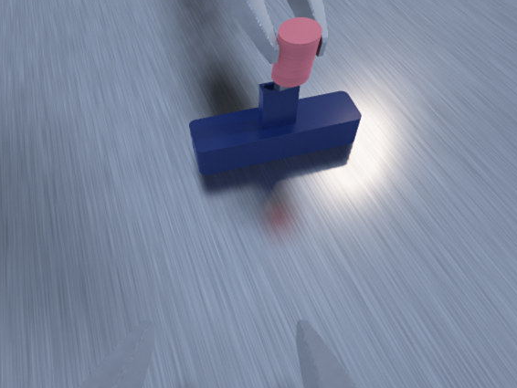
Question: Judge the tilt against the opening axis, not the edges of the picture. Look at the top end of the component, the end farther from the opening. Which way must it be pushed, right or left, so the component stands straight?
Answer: Left
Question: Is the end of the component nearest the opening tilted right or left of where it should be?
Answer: left
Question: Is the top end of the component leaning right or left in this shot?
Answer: Right.
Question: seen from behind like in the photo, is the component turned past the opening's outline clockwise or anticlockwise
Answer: anticlockwise
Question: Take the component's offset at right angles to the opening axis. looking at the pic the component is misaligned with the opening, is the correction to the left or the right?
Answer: to the left
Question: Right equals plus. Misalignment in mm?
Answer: 4.8 mm
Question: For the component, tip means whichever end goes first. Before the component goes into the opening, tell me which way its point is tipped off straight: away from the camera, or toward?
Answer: Away
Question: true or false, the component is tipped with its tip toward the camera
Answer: false
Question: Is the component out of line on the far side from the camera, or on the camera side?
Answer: On the camera side, 2.8 mm.
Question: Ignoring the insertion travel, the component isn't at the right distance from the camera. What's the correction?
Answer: Move it farther from the camera.
